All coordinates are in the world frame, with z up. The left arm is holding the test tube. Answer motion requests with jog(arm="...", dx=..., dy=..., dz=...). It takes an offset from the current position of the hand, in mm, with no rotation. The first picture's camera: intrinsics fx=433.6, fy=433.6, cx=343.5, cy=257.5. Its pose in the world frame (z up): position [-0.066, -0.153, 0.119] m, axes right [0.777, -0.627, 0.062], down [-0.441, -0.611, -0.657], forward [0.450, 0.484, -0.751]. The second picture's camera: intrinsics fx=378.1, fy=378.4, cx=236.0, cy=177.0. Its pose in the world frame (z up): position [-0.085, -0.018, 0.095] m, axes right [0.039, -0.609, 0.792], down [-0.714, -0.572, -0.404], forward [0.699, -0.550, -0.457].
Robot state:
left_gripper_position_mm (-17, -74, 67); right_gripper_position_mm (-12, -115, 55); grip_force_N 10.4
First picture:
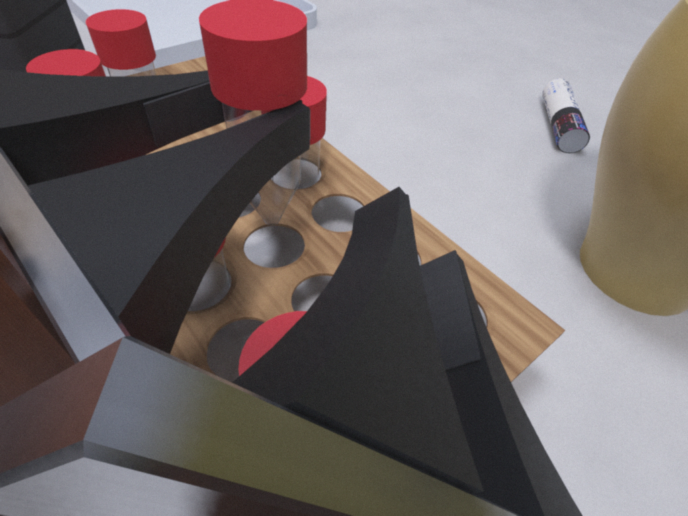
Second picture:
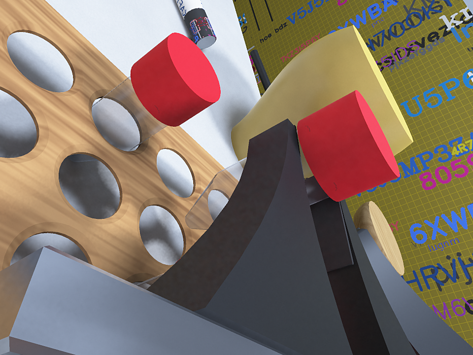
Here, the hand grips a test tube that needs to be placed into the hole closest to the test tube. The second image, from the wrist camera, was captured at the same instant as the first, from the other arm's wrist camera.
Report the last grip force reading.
10.4 N

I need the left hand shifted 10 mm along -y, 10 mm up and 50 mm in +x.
jog(arm="left", dx=50, dy=-10, dz=10)
